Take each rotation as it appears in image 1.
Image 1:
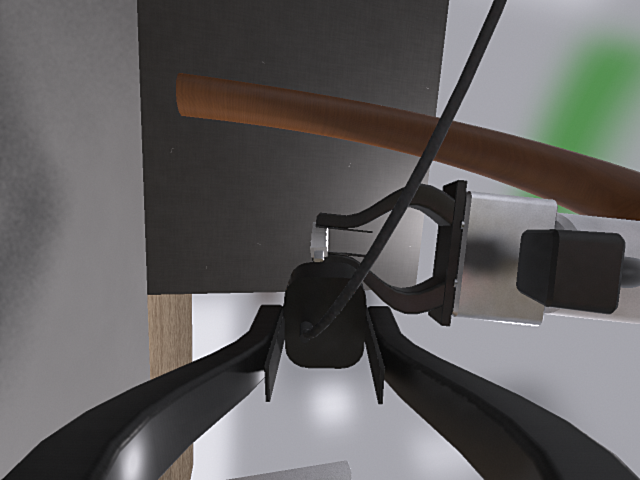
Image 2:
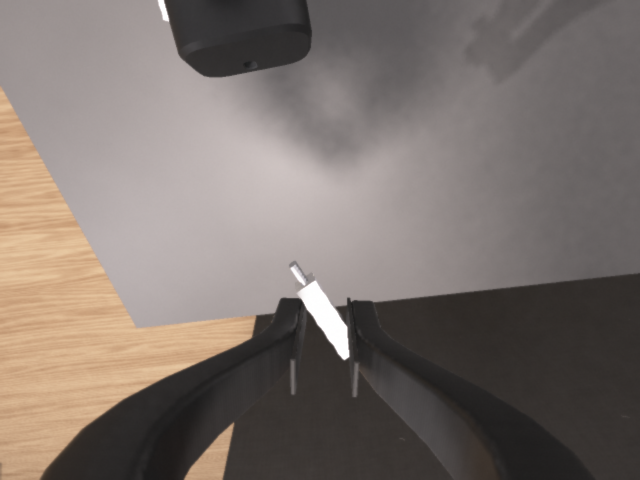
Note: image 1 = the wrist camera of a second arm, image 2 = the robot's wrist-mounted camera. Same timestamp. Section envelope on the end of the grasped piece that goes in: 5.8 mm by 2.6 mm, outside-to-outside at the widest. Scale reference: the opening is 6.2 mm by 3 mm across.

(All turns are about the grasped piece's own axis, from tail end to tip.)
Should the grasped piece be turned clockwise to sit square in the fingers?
Yes
